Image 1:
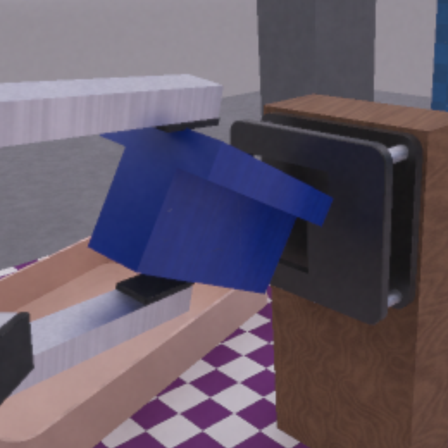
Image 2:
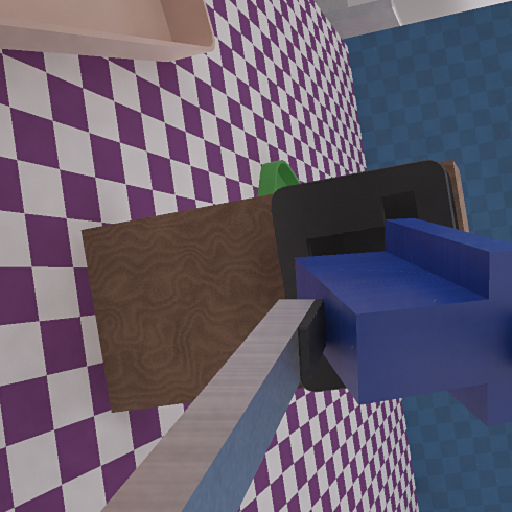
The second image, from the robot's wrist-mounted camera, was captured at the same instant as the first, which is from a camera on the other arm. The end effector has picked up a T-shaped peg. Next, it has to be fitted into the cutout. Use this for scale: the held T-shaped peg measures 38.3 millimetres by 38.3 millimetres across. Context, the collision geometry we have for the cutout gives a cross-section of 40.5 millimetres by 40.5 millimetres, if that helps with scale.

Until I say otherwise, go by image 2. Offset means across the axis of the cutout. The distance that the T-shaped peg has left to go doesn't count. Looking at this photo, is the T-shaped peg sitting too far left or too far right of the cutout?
It's sitting too far right.
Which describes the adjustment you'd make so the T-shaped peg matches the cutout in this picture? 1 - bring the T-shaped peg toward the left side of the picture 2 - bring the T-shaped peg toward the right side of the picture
1
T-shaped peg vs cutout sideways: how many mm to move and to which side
2 mm, left
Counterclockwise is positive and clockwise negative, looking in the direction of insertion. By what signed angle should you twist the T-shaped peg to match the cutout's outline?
+8°
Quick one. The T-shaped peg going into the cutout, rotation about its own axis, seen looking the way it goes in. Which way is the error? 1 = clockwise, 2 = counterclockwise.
1
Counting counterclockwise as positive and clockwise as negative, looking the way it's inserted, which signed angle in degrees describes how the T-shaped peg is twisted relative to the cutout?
-8°
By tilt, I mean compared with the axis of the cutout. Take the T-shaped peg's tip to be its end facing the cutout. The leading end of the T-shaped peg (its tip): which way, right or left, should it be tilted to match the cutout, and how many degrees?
Right, 30°
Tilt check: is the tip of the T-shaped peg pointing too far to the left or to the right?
left
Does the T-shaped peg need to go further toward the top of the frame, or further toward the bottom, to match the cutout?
Further toward the top
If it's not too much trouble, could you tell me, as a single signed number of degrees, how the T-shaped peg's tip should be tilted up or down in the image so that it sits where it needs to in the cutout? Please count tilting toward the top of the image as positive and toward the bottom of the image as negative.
-8°
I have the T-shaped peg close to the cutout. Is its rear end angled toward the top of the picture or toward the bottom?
Bottom
